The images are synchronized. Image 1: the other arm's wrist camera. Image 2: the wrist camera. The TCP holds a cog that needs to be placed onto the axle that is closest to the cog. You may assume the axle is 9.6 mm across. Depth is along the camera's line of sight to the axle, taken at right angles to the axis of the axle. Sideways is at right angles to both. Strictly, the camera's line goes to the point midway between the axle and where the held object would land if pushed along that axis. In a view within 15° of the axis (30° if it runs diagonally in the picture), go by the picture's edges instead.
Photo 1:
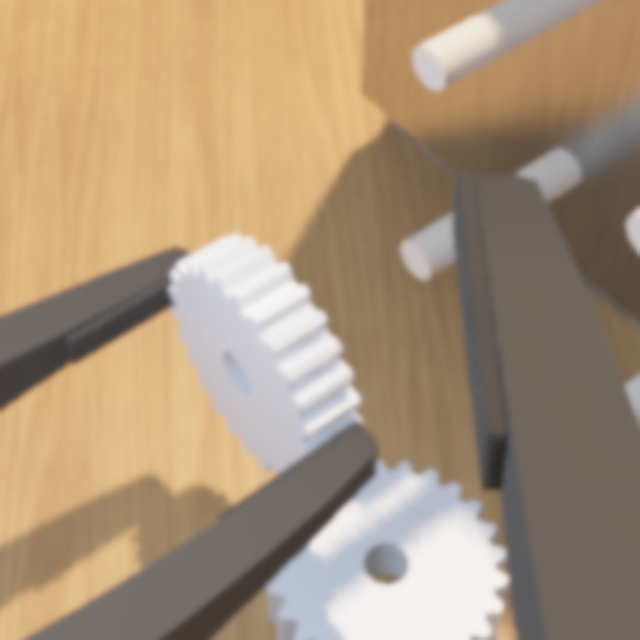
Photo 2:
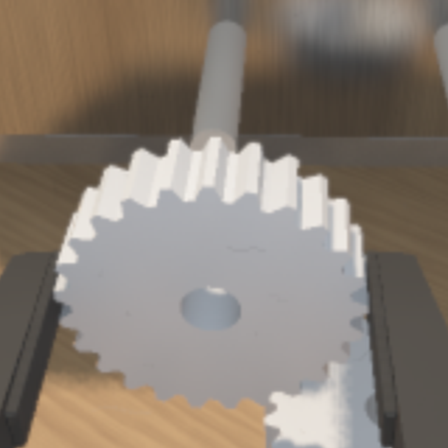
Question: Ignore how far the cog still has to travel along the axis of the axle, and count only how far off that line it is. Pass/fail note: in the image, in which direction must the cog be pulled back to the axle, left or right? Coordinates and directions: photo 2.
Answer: Left

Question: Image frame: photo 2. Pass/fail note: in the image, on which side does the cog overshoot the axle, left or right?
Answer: Right

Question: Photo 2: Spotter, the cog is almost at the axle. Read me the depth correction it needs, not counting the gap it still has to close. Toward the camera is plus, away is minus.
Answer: -5.5 mm
